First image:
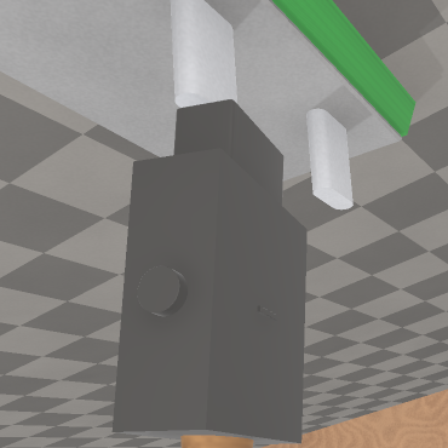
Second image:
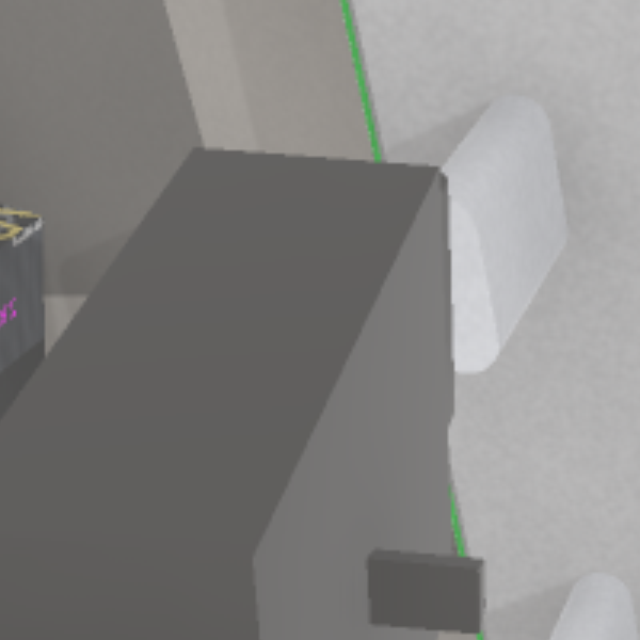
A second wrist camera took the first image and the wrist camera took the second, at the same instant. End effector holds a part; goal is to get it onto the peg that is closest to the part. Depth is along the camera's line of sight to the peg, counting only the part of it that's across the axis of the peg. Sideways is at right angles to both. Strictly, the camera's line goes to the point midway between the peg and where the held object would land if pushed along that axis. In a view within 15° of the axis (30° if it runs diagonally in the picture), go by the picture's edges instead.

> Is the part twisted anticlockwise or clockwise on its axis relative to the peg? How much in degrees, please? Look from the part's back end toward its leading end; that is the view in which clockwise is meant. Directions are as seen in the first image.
clockwise, 10°
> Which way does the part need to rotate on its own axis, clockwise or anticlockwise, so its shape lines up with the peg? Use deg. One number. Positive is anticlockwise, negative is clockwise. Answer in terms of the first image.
10
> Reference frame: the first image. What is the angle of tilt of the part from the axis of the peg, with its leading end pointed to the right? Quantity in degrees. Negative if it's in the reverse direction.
6
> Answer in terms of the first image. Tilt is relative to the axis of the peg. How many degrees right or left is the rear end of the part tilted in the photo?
6° left.
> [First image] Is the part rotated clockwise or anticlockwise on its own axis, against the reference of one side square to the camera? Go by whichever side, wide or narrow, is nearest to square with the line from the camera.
anticlockwise
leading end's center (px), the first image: (233, 133)
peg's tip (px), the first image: (208, 113)
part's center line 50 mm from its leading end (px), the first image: (220, 416)
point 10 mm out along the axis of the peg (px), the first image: (211, 166)
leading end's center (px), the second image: (375, 291)
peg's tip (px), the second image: (452, 286)
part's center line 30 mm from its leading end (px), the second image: (256, 537)
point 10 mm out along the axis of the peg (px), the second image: (408, 351)
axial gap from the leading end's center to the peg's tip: 4.3 mm
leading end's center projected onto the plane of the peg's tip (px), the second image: (394, 265)
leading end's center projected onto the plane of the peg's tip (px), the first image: (232, 111)
